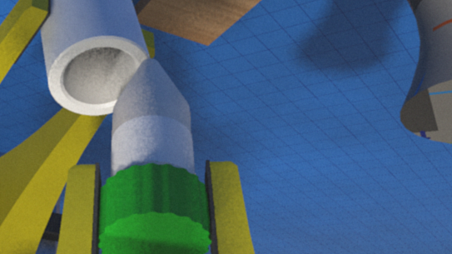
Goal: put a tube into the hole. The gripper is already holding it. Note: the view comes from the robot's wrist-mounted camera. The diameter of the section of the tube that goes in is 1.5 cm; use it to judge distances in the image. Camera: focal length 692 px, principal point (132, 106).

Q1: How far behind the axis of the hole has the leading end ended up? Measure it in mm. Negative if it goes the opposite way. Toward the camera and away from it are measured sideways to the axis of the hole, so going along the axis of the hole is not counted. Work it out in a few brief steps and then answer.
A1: Leading end at (150, 65), hole at (101, 78)
Gap along the axis ≈ 0.5 mm
Pushed straight in, it lands at (149, 63)
Its miss has a component of 2.1 px toward the viewer
Scale that way ≈ 3.57 px/mm
Offset = 2.1 / 3.57 = 0.6 mm
Answer: -0.6
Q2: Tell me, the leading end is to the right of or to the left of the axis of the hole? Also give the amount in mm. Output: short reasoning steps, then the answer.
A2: Leading end at (150, 65), hole at (101, 78)
Gap along the axis ≈ 0.5 mm
Pushed straight in, it lands at (149, 63)
Its miss has a component of 50.6 px to the right
Scale that way ≈ 4.82 px/mm
Offset = 50.6 / 4.82 = 10.5 mm
Answer: right, 10.5 mm
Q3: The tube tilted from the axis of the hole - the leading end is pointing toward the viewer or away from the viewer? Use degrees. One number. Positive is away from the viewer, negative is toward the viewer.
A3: -1
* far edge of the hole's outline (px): (109, 104)
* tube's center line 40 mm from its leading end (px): (154, 230)
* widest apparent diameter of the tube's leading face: 18 px
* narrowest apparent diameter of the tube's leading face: 13 px
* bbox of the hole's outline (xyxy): [63, 48, 138, 106]
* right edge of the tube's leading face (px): (158, 63)
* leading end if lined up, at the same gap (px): (101, 80)
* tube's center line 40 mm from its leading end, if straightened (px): (198, 220)
